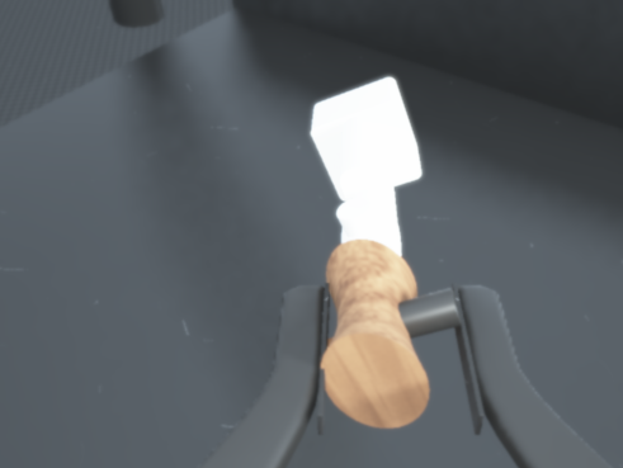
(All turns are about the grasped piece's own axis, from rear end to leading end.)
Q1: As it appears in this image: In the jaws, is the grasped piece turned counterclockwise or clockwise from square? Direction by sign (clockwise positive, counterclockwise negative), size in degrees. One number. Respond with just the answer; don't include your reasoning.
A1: -21

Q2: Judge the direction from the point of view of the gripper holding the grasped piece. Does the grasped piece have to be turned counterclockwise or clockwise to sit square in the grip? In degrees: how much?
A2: clockwise, 21°

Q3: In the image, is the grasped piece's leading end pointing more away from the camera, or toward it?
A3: away

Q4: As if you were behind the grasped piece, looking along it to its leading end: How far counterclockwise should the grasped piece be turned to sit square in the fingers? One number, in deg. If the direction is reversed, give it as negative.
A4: -21
